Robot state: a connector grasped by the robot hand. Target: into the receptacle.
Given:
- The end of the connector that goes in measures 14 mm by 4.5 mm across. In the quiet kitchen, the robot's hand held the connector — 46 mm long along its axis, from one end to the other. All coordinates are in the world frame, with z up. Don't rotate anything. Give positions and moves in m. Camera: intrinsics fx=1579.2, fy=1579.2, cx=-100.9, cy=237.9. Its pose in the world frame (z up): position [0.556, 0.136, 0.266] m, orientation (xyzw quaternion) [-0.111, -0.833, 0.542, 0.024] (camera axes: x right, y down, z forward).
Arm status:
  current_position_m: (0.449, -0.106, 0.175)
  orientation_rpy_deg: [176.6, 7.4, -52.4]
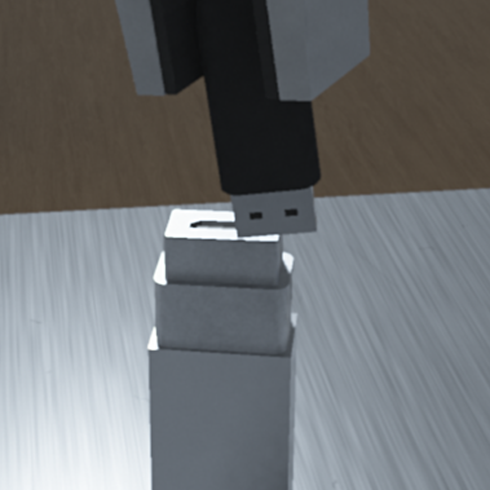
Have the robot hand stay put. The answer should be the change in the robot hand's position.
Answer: (0.000, 0.000, 0.000)
